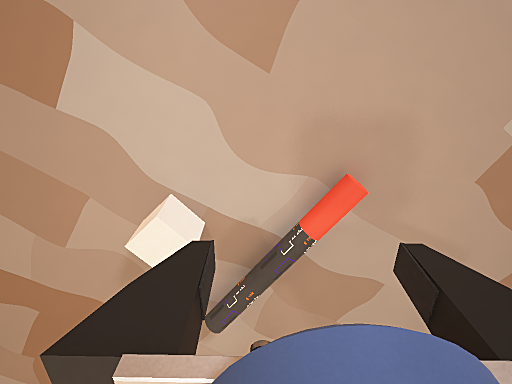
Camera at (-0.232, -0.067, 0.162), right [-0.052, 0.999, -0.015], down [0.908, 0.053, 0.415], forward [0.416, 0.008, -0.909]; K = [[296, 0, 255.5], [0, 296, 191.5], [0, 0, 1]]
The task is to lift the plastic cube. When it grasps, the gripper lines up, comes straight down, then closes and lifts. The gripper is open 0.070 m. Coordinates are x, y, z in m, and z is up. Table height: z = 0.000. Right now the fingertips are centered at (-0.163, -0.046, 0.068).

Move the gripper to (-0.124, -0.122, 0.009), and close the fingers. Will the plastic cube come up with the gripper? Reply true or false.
false

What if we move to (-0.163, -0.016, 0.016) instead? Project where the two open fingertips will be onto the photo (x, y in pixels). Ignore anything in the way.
(282, 199) and (410, 201)

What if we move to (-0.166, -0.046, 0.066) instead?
(215, 244) and (396, 246)

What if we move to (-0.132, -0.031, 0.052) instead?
(250, 288) and (395, 290)

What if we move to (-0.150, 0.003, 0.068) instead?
(335, 287) and (508, 290)

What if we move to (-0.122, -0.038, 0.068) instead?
(232, 331) and (390, 333)

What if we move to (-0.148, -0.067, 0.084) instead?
(150, 312) and (346, 316)

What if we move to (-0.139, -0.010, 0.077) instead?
(303, 321) and (481, 324)
